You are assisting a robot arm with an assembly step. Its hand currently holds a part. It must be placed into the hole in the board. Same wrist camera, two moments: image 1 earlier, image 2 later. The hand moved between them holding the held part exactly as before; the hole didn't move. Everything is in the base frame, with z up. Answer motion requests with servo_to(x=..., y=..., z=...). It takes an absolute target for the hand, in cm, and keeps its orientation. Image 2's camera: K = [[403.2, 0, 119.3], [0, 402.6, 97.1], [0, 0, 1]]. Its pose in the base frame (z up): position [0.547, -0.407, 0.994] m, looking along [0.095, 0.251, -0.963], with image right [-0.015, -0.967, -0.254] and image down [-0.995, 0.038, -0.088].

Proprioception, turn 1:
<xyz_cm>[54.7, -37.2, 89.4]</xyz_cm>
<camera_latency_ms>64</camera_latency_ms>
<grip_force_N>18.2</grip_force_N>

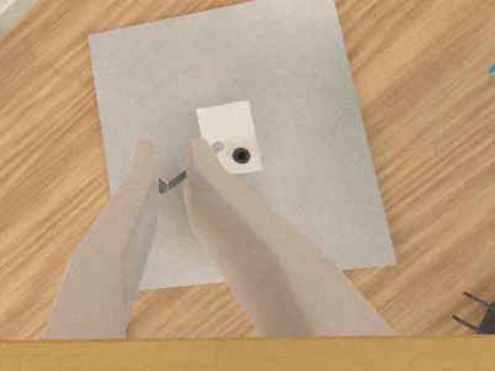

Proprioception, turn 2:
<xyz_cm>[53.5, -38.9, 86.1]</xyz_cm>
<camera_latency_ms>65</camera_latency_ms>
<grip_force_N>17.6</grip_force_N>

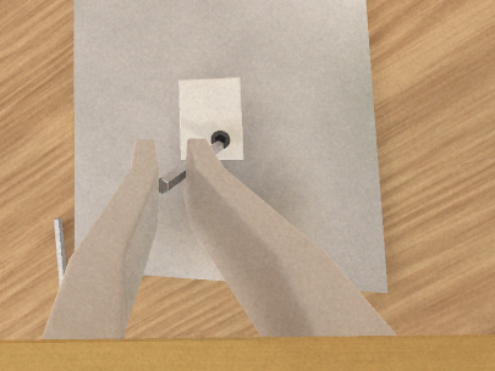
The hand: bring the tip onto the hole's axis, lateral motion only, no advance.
servo_to(x=53.8, y=-39.0, z=86.1)

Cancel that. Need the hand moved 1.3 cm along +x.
servo_to(x=54.8, y=-38.9, z=86.1)
